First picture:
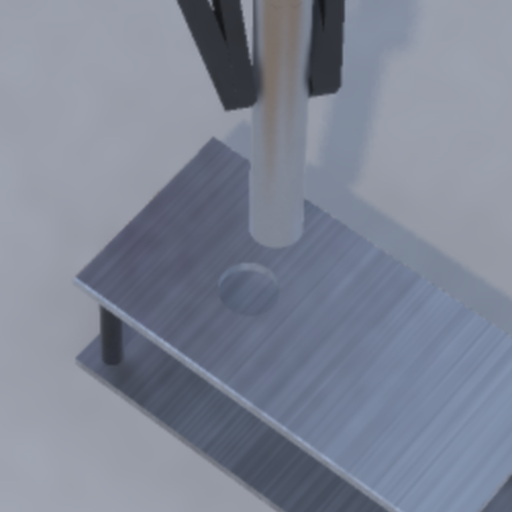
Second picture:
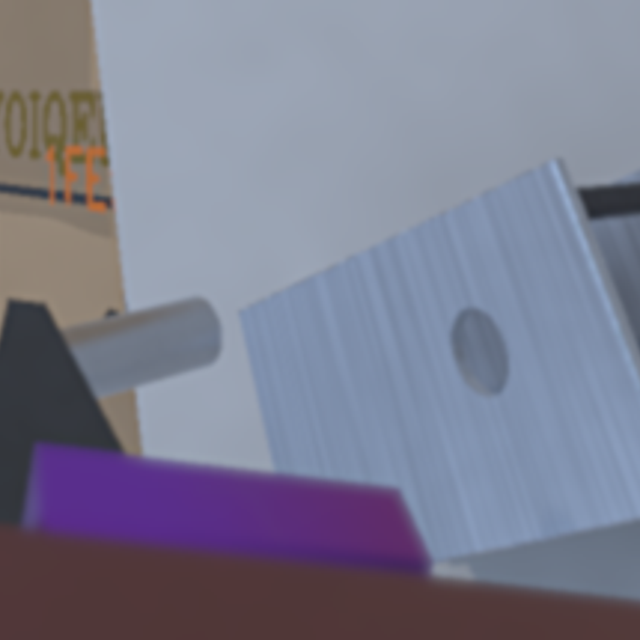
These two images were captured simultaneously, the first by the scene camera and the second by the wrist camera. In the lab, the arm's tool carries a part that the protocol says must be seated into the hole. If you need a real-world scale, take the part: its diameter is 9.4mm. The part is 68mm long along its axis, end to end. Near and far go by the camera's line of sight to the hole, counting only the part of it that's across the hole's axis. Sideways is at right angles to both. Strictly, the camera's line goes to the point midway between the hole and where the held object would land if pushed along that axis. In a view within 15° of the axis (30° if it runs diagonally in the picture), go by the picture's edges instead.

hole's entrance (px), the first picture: [249, 289]
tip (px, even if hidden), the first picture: [276, 233]
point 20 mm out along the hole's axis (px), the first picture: [254, 233]
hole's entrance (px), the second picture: [479, 351]
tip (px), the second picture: [206, 329]
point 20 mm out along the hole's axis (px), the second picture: [384, 367]
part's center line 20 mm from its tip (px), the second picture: [106, 355]
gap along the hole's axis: 43 mm
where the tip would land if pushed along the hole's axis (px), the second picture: [415, 300]
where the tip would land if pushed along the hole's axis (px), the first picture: [262, 353]

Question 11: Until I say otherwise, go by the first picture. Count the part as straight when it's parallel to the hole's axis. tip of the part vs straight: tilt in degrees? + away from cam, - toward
-9°

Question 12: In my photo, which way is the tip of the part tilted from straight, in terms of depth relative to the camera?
Toward the camera

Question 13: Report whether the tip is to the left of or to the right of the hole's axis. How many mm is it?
right, 4 mm

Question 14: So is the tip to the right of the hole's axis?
yes

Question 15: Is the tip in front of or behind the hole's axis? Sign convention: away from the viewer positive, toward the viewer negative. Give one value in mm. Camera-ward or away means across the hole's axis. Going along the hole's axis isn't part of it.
-14

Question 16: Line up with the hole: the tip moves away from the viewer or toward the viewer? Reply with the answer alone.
away

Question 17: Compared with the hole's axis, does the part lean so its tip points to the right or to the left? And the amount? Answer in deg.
right, 3°

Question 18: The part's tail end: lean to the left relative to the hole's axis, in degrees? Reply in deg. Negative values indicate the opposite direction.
3
